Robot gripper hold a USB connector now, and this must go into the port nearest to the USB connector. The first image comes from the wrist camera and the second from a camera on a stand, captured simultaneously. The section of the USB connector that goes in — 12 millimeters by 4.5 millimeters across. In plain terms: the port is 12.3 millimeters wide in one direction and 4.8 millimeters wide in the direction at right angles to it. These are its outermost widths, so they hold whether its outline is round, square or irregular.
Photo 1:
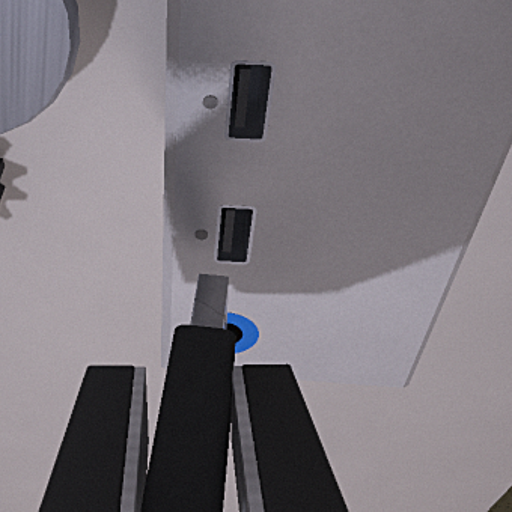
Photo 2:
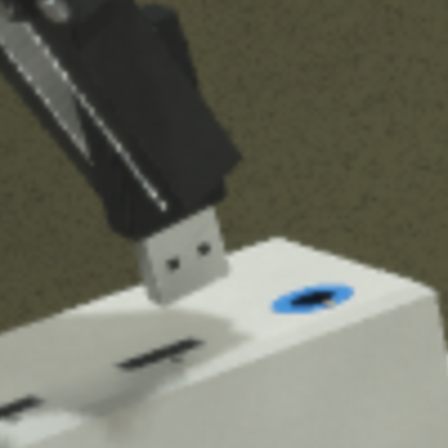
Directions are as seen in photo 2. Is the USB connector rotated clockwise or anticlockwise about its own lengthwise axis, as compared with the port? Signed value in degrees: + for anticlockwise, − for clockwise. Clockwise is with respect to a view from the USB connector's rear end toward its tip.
3

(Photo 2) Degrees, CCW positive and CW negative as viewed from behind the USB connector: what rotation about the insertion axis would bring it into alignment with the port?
-3°

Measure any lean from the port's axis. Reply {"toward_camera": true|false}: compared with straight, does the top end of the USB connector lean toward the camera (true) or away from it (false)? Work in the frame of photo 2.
{"toward_camera": true}

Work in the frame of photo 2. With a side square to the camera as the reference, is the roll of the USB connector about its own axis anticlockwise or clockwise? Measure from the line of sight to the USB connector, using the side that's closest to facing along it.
Anticlockwise

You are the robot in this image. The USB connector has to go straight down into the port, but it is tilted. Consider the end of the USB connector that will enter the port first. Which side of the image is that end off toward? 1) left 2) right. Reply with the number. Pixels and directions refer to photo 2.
2

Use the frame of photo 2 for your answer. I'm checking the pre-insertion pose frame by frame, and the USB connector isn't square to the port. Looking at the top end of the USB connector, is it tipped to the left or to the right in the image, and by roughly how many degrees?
To the left, about 4°
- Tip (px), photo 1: [213, 302]
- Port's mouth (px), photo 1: [234, 235]
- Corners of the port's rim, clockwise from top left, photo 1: [221, 207], [253, 208], [246, 262], [216, 260]
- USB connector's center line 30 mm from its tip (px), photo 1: [188, 488]
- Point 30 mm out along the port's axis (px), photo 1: [237, 413]
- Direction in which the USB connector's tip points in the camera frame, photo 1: [0.18, -0.54, 0.82]
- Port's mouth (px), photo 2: [160, 354]
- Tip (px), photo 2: [190, 287]
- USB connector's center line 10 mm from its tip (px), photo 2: [173, 226]
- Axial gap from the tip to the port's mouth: 0.91 cm
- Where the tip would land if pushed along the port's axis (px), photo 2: [201, 346]
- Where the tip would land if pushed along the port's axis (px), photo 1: [213, 257]
